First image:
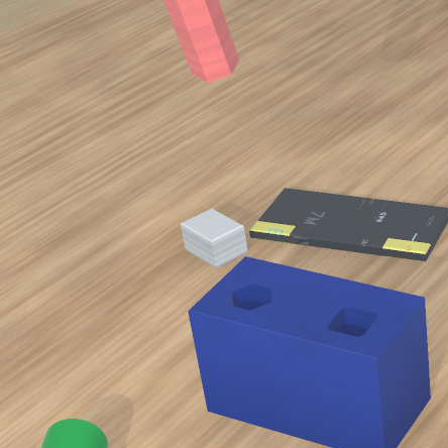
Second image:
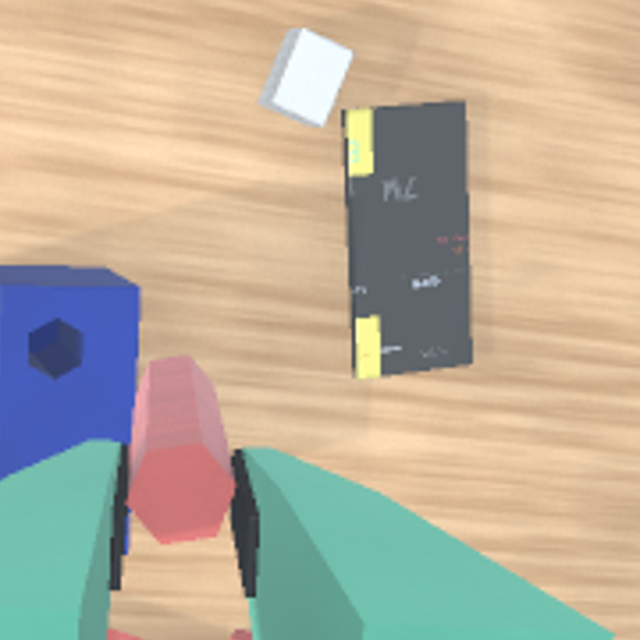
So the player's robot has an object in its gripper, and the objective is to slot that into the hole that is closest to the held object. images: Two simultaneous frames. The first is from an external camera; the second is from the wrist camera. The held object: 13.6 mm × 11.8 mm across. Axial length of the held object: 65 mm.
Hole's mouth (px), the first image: (251, 296)
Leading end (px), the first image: (215, 67)
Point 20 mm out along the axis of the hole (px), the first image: (242, 241)
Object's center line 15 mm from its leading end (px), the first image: (199, 22)
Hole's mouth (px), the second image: (55, 348)
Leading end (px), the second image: (174, 390)
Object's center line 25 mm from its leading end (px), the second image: (176, 422)
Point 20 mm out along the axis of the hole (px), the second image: (72, 366)
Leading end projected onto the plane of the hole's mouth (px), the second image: (91, 324)
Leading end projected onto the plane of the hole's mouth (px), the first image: (249, 279)
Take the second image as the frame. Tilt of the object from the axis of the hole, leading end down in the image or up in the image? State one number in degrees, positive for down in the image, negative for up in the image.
2
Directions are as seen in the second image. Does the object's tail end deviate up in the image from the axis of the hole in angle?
Yes
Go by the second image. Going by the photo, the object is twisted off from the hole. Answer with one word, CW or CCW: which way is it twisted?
CW
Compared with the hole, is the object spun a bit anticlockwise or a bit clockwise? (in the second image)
clockwise
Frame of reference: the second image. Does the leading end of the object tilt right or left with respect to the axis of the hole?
Right
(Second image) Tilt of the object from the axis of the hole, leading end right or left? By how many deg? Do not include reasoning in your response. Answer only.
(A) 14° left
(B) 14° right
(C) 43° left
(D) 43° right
B
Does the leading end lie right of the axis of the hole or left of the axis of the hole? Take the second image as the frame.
Right
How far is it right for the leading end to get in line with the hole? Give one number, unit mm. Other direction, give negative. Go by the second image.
-8.2
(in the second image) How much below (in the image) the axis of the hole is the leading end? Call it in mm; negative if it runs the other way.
-5.3
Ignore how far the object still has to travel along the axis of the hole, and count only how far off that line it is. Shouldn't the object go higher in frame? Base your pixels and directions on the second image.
No
